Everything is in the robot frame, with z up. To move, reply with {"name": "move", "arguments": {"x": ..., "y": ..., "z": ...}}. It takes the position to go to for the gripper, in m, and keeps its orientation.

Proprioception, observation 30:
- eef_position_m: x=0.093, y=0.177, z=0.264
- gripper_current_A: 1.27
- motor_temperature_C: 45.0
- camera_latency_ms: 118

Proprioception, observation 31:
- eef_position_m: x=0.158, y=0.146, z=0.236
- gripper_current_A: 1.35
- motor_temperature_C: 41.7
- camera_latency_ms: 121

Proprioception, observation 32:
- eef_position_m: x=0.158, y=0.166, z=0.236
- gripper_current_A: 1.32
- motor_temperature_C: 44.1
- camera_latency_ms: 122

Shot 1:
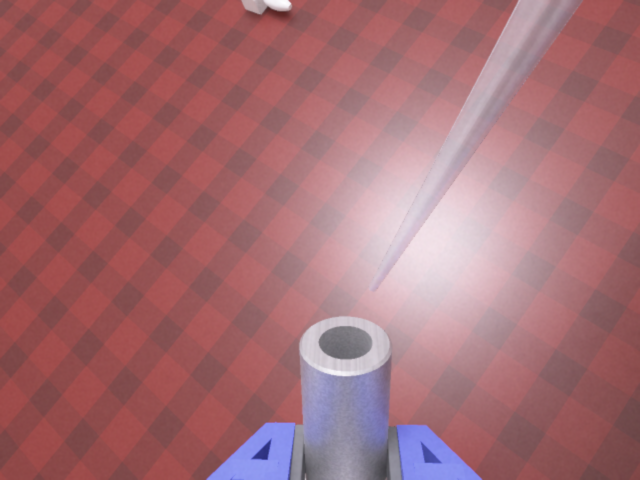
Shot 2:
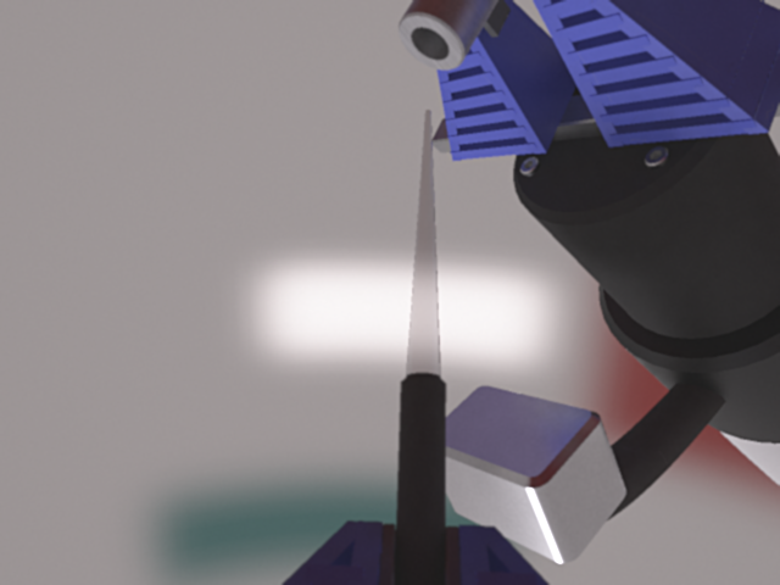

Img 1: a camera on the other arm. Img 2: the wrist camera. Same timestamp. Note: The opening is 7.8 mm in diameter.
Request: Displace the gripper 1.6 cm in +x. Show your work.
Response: Now at x=0.158, y=0.166, z=0.236
Move by x=0.016, y=0.000, z=0.000
x: 0.158 + 0.016 = 0.174
y: 0.166 + 0.000 = 0.166
z: 0.236 + 0.000 = 0.236
So: {"name": "move", "arguments": {"x": 0.174, "y": 0.166, "z": 0.236}}
